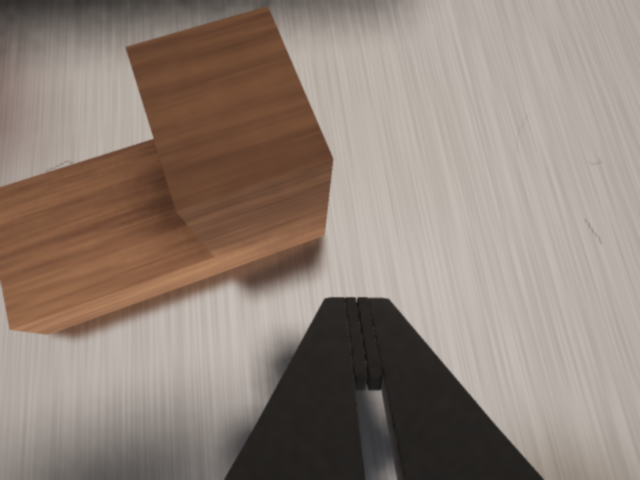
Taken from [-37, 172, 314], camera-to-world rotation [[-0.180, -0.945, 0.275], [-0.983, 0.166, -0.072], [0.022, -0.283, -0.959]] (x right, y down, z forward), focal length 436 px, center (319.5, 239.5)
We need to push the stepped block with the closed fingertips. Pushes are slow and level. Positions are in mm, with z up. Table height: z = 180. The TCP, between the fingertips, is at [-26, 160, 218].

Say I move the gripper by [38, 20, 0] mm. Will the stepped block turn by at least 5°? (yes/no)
yes

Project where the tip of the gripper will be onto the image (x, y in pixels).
[243, 164]

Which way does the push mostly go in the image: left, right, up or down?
up

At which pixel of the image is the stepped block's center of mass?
[194, 186]

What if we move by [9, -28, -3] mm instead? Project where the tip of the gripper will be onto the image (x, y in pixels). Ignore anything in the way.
[464, 247]
